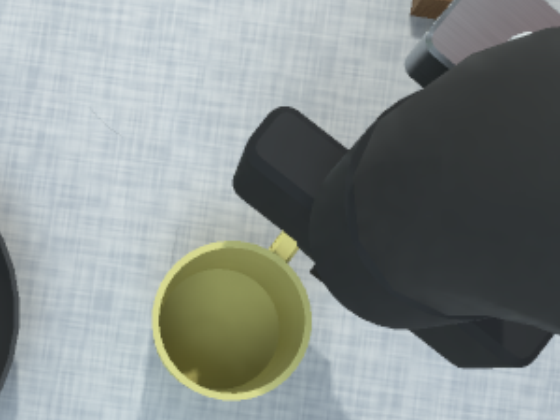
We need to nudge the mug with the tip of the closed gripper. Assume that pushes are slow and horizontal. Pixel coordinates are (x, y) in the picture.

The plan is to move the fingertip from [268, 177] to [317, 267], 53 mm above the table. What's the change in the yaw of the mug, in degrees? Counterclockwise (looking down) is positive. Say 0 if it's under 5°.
-36
